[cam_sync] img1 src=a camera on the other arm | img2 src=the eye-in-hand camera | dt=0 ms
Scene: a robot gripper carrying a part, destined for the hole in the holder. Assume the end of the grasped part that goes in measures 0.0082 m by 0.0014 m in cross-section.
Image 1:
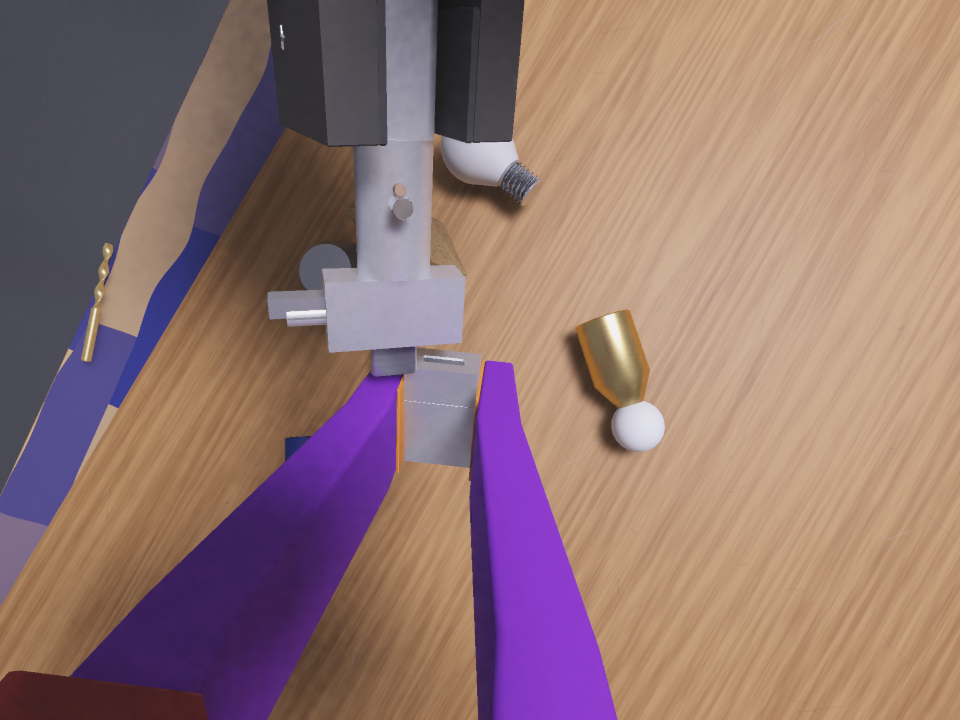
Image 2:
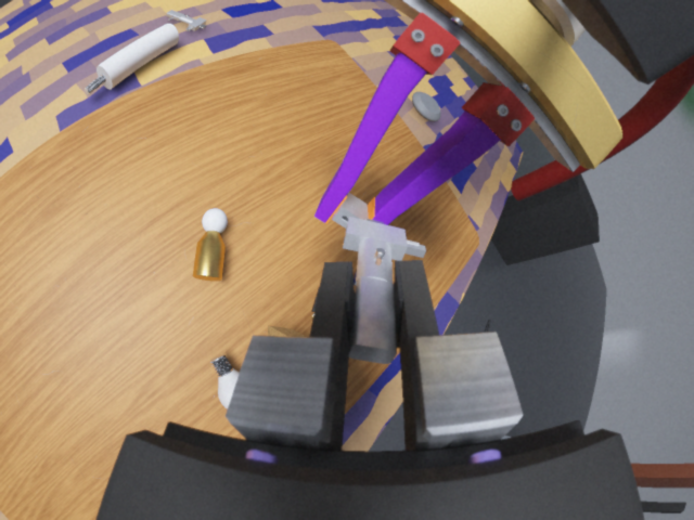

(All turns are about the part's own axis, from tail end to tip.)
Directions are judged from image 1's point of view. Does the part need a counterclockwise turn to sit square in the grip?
Yes
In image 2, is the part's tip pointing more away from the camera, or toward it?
Away
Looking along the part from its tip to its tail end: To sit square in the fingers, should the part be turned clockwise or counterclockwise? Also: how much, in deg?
Clockwise, 16 deg
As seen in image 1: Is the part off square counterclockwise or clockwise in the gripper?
Clockwise
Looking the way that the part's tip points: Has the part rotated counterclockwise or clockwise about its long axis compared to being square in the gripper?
Clockwise
